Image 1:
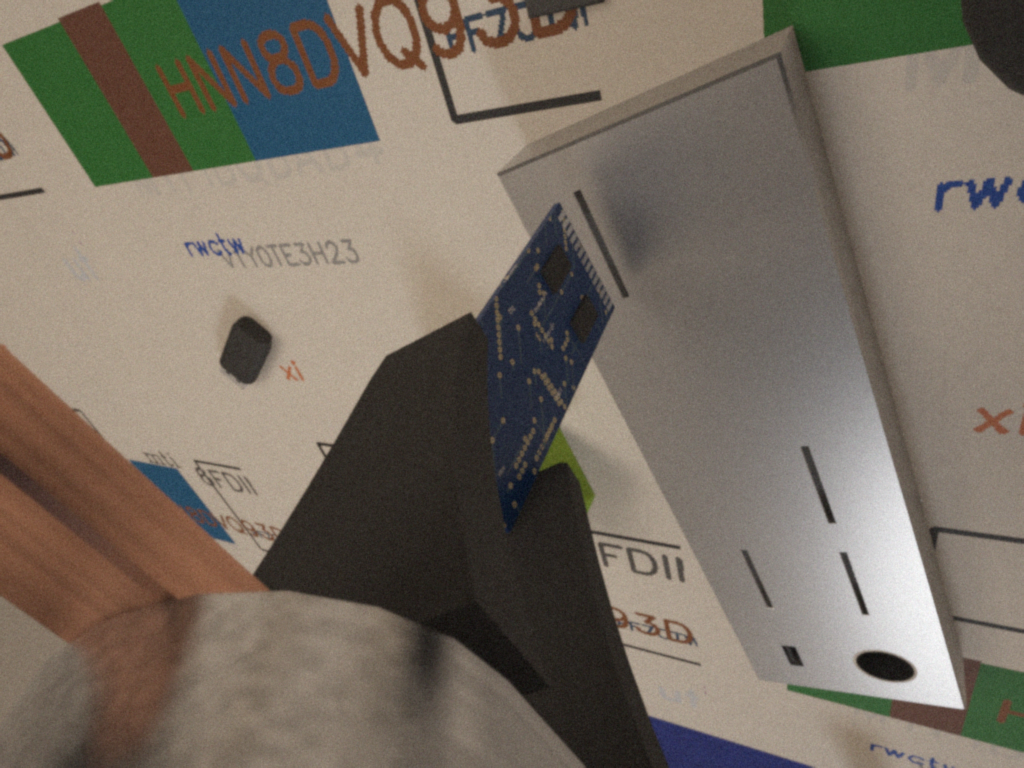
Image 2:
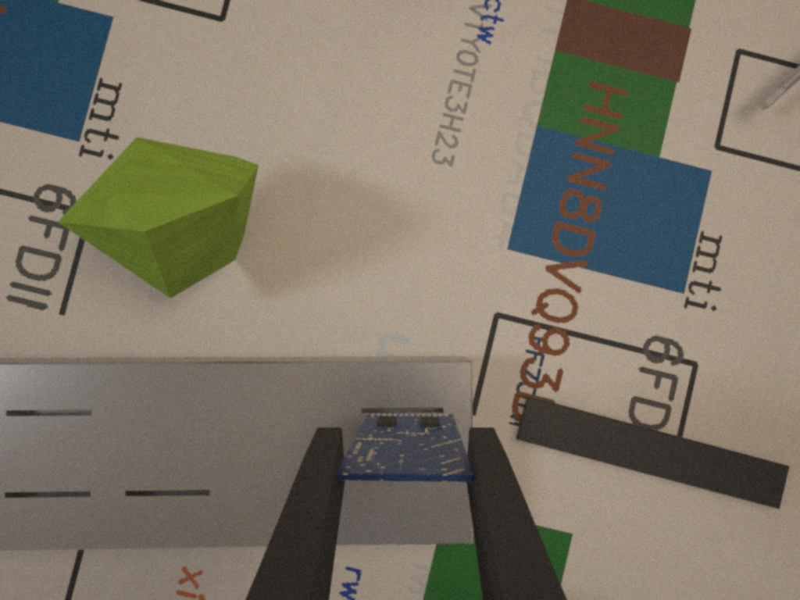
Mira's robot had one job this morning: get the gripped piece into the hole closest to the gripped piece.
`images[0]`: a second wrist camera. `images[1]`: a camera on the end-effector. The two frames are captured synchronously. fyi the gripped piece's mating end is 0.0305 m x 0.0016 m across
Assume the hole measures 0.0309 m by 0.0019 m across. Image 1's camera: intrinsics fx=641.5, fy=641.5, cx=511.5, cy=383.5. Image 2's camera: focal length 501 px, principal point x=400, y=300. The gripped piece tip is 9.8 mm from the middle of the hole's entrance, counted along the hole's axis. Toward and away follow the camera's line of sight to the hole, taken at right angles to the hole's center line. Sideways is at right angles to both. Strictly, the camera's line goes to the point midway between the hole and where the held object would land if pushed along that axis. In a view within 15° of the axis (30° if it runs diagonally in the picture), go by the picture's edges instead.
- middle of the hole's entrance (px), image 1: x=602, y=246
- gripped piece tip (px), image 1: x=586, y=257
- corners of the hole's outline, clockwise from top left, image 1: x=573, y=192, x=580, y=190, x=629, y=296, x=622, y=298
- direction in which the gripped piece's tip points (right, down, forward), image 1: [0.38, -0.67, 0.64]
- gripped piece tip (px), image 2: x=410, y=416
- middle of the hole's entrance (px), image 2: x=402, y=410
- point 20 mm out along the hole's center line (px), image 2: x=404, y=421
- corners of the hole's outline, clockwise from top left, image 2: x=361, y=408, x=443, y=407, x=443, y=412, x=361, y=413
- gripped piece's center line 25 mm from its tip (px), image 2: x=408, y=432
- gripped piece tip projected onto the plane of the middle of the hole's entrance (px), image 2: x=409, y=410
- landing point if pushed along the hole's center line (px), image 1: x=598, y=238
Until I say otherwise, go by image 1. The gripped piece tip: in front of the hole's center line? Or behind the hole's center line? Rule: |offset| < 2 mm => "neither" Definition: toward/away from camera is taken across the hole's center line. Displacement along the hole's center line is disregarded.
neither
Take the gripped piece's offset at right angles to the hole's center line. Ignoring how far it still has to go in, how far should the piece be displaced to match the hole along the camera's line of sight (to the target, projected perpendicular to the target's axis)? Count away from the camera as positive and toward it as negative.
+1.4 mm
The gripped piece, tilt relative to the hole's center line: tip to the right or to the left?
left
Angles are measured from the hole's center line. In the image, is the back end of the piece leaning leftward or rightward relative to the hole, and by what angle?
Rightward, 3°
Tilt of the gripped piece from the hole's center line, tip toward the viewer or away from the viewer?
toward
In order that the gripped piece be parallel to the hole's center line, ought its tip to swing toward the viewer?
no
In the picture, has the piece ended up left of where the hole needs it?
Yes
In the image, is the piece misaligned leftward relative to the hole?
Yes
